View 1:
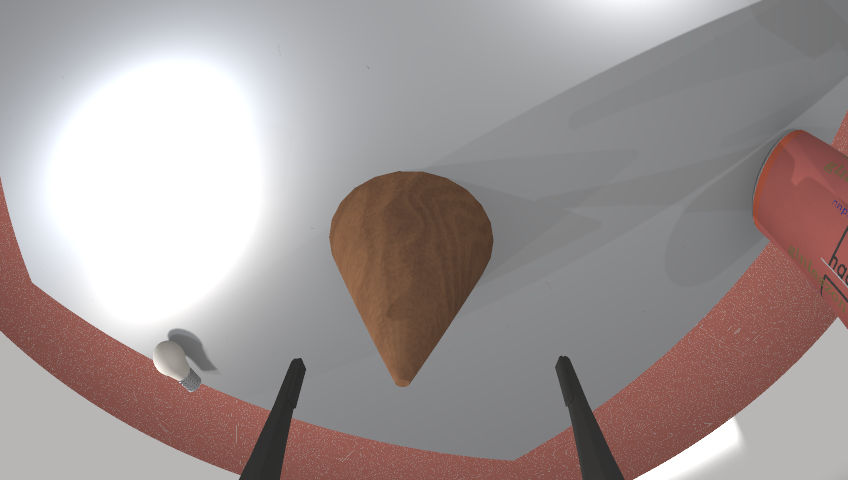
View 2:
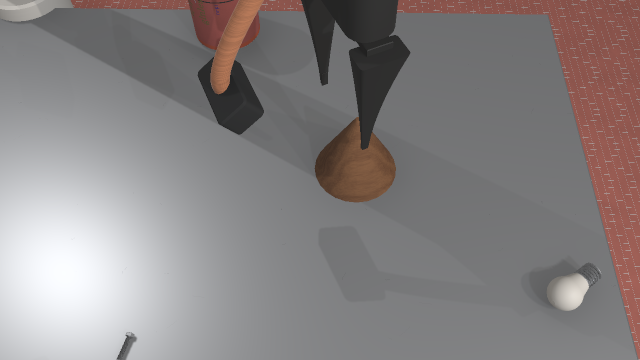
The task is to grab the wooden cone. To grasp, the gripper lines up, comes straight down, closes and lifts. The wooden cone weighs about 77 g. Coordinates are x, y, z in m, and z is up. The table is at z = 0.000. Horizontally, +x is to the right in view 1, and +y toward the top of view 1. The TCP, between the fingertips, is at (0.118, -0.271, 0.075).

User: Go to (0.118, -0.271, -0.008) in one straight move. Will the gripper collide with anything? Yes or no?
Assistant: Yes
